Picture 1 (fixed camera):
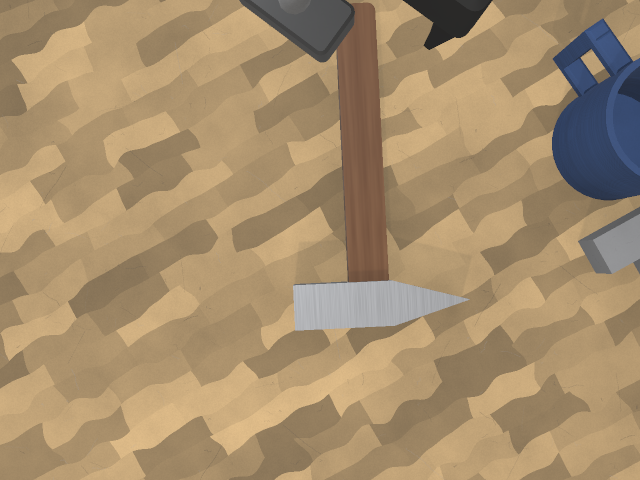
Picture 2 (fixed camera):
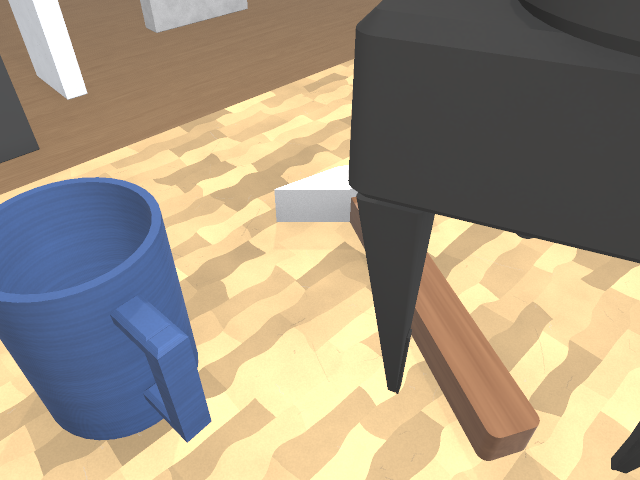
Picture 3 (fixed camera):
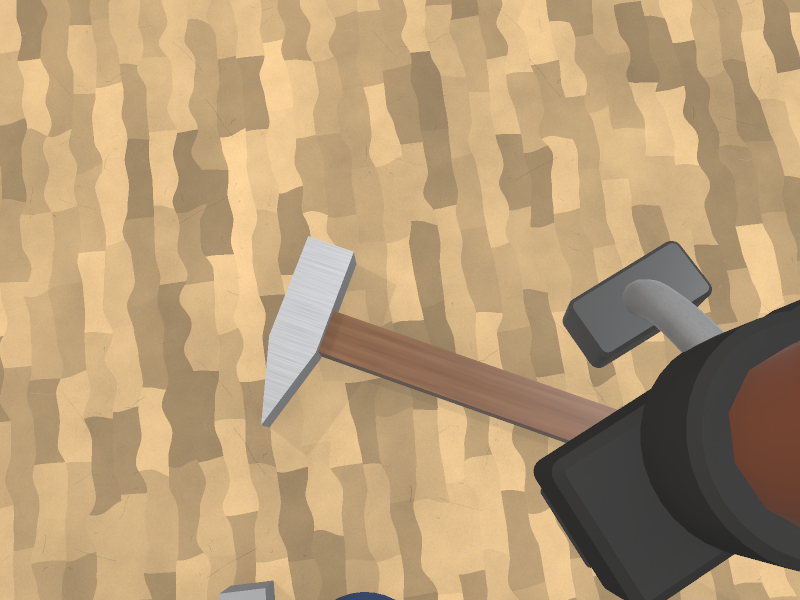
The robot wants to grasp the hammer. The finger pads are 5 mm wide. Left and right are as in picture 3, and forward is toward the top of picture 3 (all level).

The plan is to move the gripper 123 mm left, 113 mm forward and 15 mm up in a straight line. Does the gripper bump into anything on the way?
No.
